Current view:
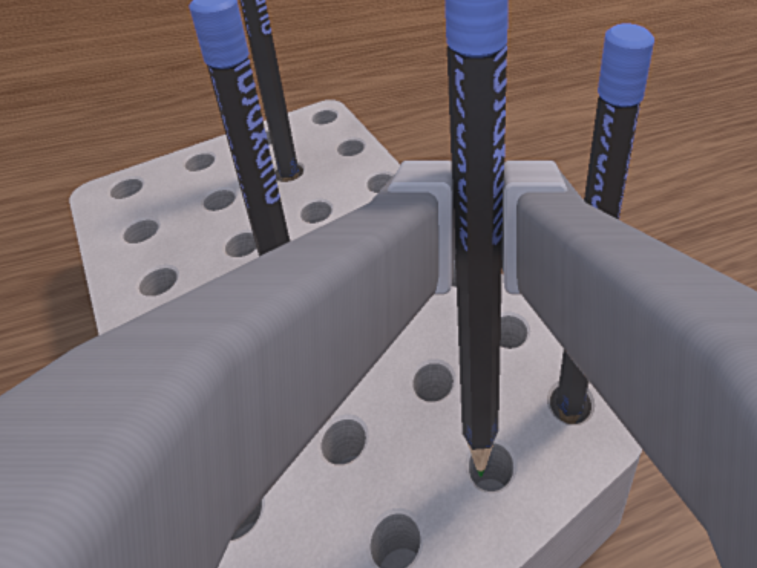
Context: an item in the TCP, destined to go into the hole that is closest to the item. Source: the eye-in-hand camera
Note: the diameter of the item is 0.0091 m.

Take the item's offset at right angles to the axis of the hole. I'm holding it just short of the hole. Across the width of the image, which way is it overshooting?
To the left.
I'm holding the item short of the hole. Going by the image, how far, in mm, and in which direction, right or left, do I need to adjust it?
2.7 mm, right
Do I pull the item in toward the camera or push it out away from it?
Push it out away from the camera, 3.2 mm.
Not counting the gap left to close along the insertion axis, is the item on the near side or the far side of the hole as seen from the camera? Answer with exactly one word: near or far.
near
